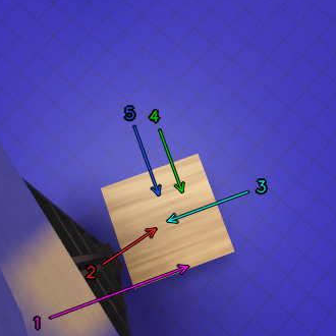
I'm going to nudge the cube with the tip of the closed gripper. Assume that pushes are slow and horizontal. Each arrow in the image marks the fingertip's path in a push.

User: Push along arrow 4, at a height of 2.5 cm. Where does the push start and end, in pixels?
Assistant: From [159, 129] to [182, 191]

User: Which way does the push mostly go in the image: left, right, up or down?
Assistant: down

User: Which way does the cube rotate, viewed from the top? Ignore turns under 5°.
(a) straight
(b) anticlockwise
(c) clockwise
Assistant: c
